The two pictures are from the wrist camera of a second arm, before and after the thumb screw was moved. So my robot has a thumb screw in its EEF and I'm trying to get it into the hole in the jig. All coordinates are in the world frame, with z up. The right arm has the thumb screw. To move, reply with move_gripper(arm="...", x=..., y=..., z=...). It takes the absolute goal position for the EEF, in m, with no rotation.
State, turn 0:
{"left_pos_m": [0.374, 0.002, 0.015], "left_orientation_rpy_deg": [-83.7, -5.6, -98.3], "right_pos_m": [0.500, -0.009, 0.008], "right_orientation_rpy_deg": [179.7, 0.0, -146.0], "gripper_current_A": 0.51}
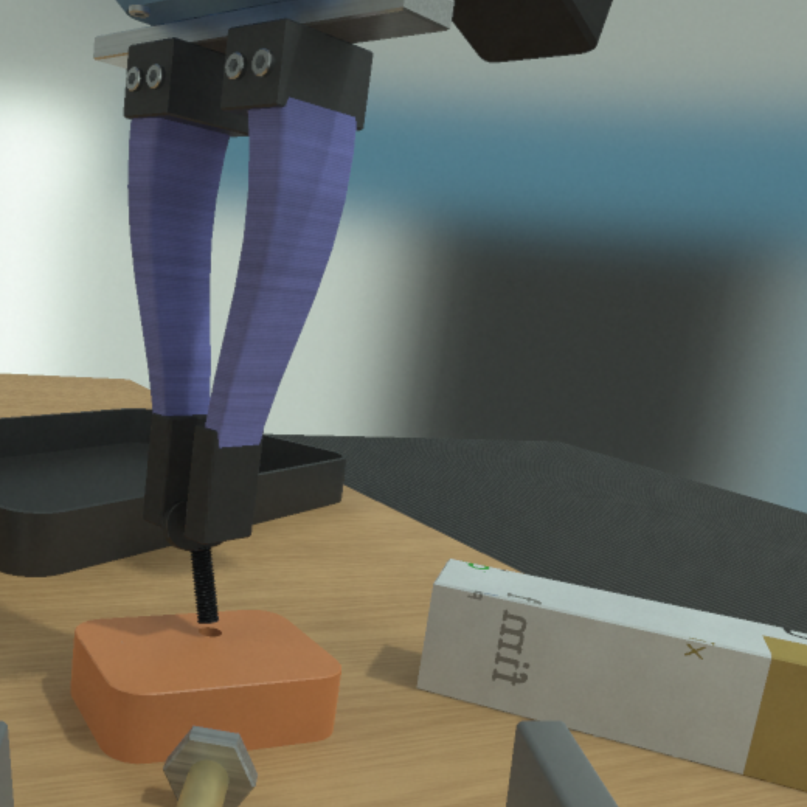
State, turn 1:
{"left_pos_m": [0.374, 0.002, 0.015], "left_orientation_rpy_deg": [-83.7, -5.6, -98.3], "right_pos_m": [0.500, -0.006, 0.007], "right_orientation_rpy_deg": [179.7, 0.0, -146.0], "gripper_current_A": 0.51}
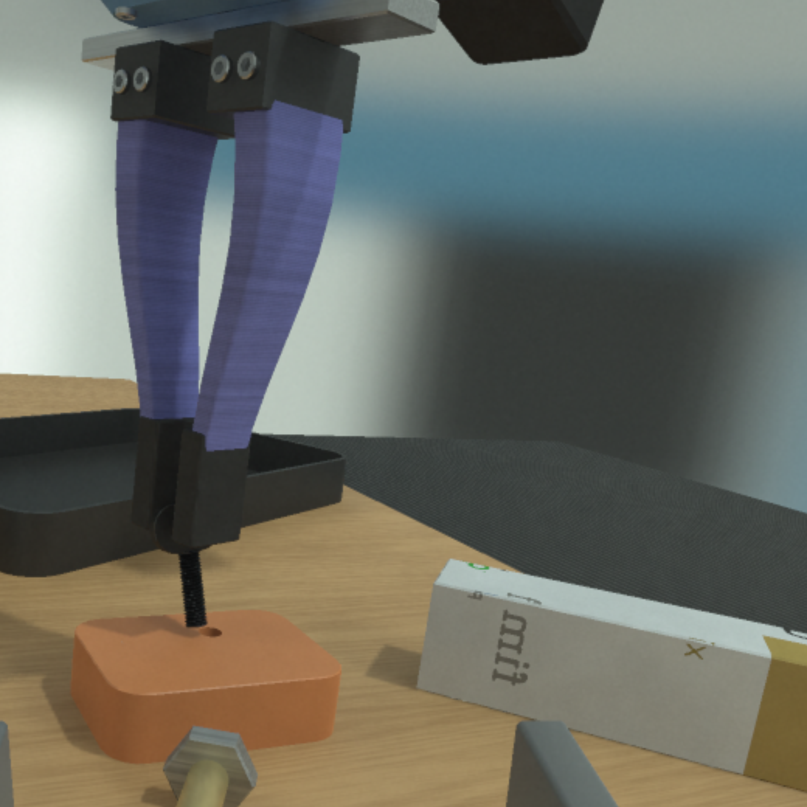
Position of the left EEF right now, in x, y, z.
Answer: [0.374, 0.002, 0.015]
